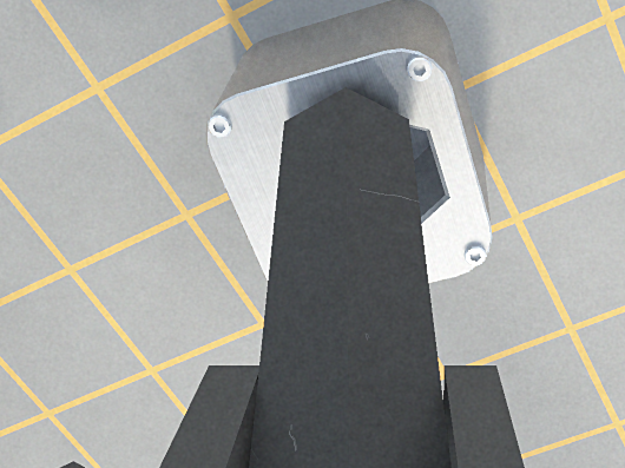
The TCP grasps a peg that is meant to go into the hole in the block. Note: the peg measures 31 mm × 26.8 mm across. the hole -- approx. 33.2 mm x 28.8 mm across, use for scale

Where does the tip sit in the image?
[347, 152]
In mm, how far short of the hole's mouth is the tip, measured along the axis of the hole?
5.7 mm
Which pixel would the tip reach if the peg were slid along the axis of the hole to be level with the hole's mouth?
[349, 141]
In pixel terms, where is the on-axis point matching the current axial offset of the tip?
[374, 192]
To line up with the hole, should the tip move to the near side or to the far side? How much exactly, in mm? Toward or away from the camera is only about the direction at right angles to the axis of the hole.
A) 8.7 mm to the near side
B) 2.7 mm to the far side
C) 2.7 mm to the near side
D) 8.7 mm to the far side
D
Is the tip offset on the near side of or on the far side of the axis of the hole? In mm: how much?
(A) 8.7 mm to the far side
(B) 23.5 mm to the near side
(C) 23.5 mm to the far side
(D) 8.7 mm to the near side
D
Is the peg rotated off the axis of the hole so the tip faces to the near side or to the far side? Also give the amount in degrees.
5° to the near side
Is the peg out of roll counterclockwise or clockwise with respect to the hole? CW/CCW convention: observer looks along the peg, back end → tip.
clockwise
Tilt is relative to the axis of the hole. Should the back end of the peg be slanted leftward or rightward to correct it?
It should be slanted leftward.
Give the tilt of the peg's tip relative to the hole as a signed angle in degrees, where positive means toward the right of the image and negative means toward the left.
-5°
